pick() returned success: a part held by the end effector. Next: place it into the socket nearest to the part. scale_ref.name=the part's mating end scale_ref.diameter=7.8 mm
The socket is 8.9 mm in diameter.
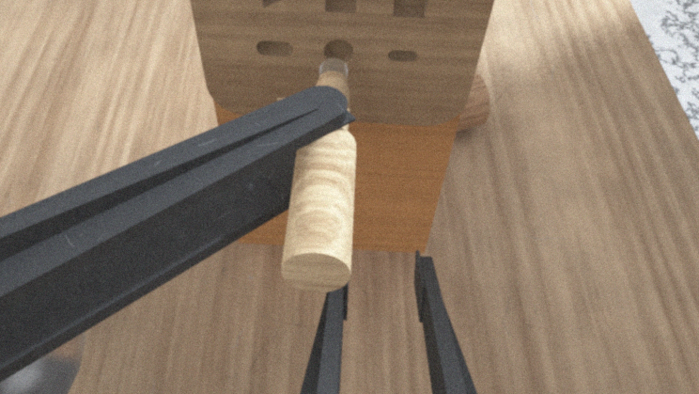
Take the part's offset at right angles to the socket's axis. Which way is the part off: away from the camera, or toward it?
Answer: toward

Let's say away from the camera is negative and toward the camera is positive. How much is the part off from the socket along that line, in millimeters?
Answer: +3 mm

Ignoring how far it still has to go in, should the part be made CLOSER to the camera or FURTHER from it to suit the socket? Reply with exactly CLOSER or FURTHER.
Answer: FURTHER

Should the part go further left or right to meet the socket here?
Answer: right

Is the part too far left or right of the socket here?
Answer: left

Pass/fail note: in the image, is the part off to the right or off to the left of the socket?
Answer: Off to the left

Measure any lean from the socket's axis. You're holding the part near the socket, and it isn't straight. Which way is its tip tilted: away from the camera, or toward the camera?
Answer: away

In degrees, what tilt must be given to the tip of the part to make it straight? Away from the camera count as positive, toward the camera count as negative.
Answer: -3°

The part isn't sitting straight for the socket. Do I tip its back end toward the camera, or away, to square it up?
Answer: Away
